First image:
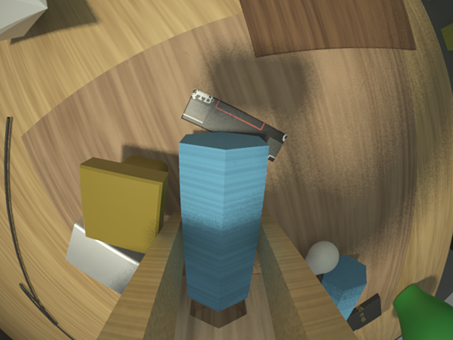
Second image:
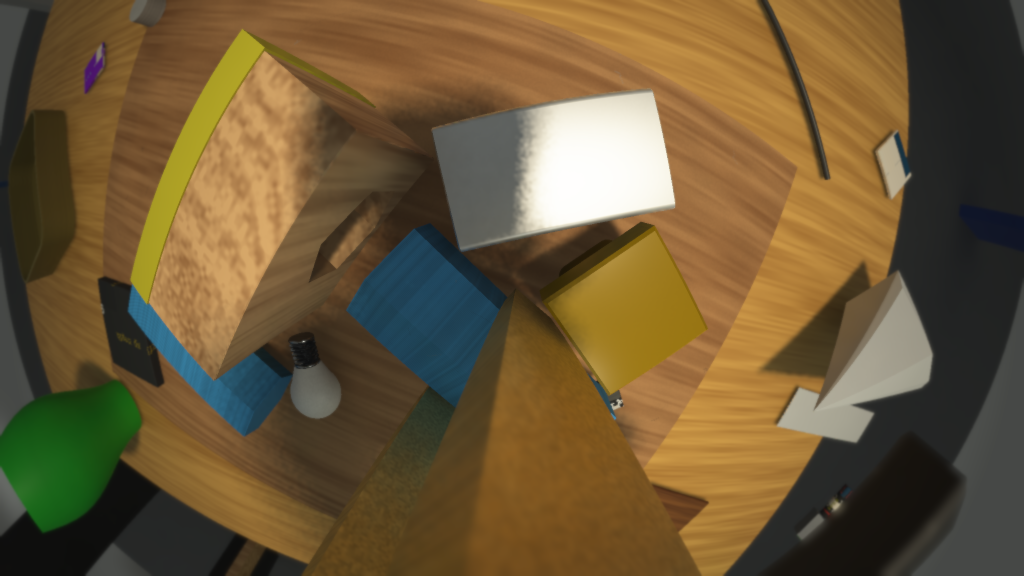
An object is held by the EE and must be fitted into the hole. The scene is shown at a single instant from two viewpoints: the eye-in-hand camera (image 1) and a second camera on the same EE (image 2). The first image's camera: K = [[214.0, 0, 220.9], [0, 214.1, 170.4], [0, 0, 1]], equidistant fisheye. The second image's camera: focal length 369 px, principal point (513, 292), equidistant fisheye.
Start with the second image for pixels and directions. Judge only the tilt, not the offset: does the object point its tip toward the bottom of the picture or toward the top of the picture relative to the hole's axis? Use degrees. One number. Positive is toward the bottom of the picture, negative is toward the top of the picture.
-2

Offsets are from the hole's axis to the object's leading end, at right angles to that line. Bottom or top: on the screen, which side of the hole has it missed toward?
top

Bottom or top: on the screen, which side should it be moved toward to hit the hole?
bottom

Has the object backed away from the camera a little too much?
Yes

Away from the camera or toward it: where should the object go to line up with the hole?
Toward it
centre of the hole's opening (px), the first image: (218, 302)
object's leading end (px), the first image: (217, 285)
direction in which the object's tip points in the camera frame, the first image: [-0.03, 0.94, 0.33]
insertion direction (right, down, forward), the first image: [0.00, 0.95, 0.32]
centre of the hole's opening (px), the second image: (351, 234)
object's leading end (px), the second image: (388, 264)
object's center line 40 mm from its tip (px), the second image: (477, 348)
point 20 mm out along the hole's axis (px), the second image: (397, 276)
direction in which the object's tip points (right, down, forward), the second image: [-0.71, -0.68, -0.18]
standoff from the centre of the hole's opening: 15.3 mm
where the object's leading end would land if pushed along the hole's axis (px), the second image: (354, 234)
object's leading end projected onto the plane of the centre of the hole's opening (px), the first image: (218, 299)
